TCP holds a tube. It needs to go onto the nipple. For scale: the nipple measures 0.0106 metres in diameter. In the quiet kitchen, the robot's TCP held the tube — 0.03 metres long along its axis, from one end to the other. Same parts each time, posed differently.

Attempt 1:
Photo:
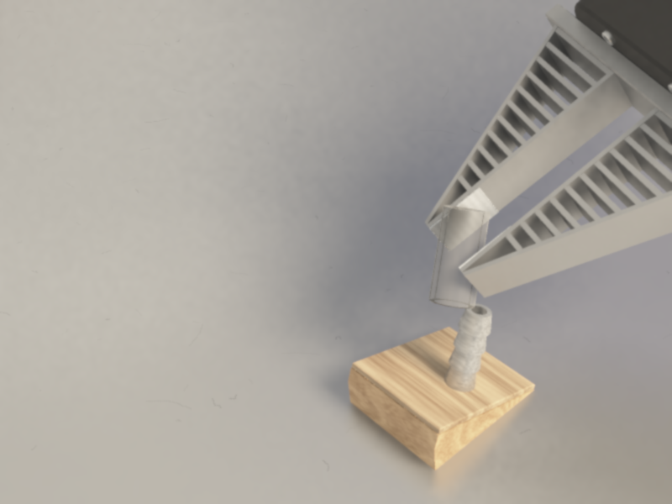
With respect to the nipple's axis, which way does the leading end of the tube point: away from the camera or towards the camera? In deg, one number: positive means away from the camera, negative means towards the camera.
-20

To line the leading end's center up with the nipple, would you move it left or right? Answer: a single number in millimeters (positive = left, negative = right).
-8.9

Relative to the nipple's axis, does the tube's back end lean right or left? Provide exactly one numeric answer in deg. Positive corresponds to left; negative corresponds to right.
+5
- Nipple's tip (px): [479, 310]
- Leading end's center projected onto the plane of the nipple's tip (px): [449, 310]
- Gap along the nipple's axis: 2.6 mm

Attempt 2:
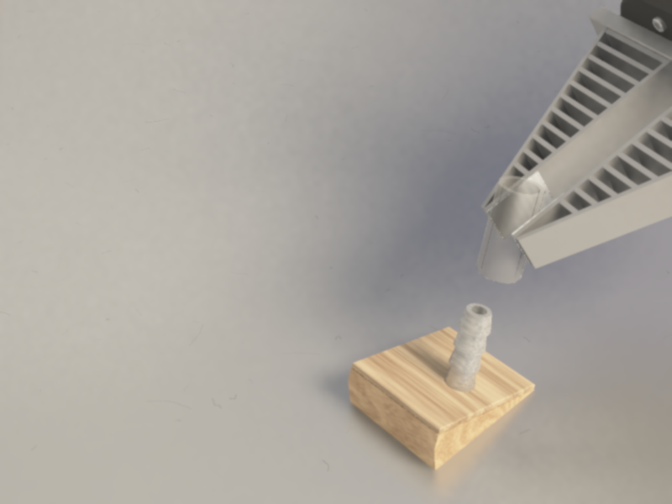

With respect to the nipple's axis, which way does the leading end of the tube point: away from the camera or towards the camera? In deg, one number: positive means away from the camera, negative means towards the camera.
0

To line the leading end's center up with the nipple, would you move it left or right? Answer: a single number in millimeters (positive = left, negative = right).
+2.6

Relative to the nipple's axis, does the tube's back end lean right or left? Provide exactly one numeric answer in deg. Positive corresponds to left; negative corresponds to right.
0
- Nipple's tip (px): [479, 310]
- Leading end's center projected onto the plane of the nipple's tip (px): [488, 305]
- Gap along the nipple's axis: 12.6 mm

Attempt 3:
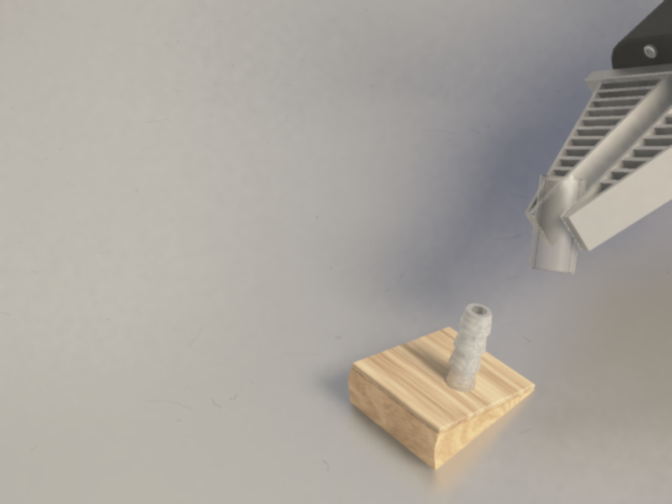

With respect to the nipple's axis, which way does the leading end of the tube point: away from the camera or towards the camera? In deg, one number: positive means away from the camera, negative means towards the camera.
-24

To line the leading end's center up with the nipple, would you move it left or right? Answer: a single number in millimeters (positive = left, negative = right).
+18.3

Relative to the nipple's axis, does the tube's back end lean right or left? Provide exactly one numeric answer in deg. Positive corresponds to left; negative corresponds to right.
+9
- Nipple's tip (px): [479, 310]
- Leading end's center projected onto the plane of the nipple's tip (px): [540, 304]
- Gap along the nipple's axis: 13.0 mm

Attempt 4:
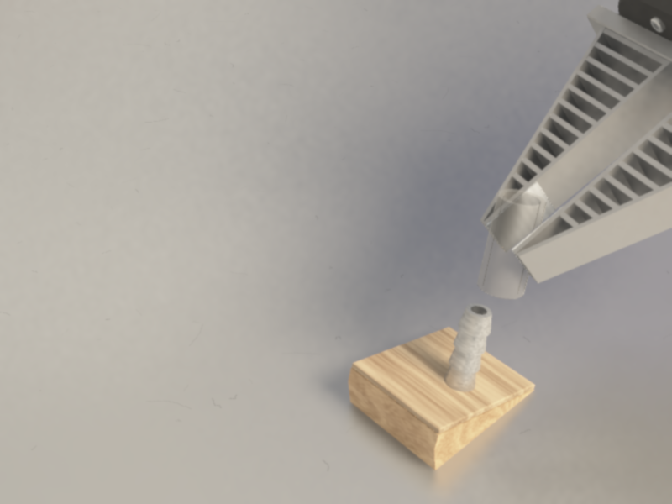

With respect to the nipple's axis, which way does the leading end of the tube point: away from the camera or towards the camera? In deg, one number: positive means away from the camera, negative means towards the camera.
-3

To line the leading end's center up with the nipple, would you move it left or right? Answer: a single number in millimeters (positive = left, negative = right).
+4.6

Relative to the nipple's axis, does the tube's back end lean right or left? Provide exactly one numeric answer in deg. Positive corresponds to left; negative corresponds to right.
+2
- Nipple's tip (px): [479, 310]
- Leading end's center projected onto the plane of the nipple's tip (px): [491, 321]
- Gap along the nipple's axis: 12.1 mm

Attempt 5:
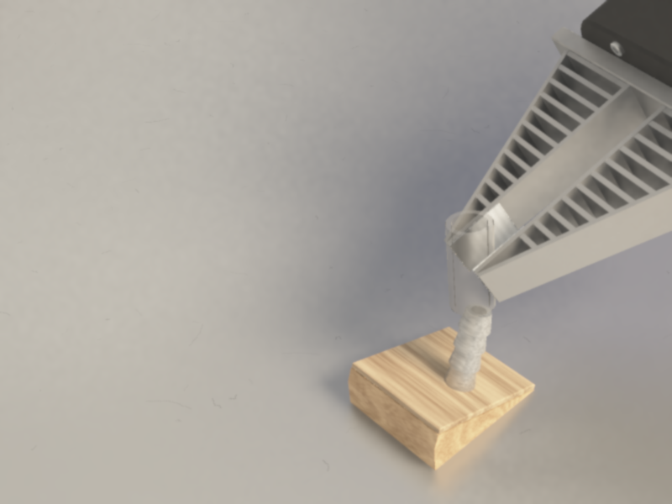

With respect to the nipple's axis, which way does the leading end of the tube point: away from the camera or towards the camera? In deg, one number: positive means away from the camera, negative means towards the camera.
+9

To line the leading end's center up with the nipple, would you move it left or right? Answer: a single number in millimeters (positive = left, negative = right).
-2.5

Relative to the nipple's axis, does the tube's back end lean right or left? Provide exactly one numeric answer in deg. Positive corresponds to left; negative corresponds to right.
+13
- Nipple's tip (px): [479, 310]
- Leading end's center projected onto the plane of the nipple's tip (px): [470, 311]
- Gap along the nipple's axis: 2.8 mm

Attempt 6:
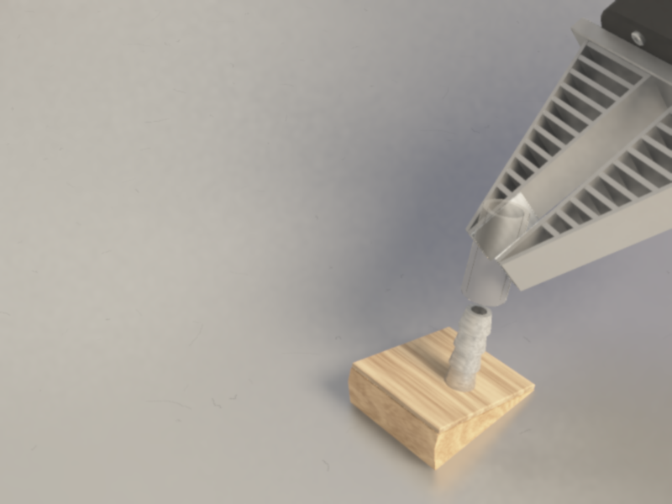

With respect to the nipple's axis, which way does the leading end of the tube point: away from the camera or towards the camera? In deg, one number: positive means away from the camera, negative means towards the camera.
0

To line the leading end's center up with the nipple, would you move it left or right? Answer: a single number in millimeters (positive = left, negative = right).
0.0

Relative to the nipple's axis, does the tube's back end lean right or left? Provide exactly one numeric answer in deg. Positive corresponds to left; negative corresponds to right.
0
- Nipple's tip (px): [479, 310]
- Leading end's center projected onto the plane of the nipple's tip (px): [479, 310]
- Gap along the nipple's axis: 5.9 mm

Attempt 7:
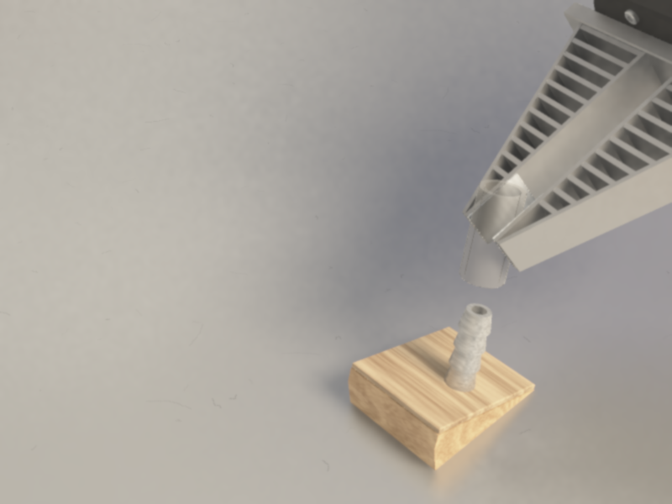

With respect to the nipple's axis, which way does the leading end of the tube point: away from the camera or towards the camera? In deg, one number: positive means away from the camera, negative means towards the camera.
-2

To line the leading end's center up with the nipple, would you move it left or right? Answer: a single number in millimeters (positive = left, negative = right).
-1.8

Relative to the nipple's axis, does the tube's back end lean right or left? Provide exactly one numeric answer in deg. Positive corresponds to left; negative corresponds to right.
+1
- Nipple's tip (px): [479, 310]
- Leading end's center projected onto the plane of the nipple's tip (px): [472, 310]
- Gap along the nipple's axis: 12.2 mm

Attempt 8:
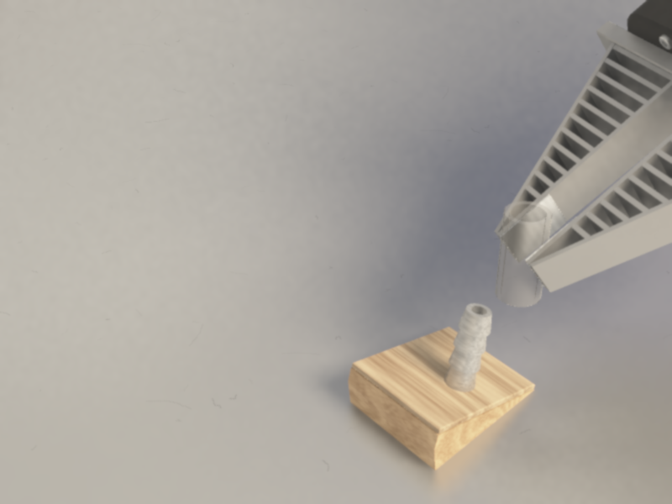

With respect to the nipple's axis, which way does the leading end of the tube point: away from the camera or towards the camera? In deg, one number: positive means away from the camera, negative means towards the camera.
+7

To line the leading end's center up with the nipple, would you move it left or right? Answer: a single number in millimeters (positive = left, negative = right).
+10.4

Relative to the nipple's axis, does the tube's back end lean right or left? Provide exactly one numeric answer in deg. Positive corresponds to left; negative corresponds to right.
+8
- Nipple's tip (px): [479, 310]
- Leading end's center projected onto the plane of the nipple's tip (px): [513, 309]
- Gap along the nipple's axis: 5.8 mm
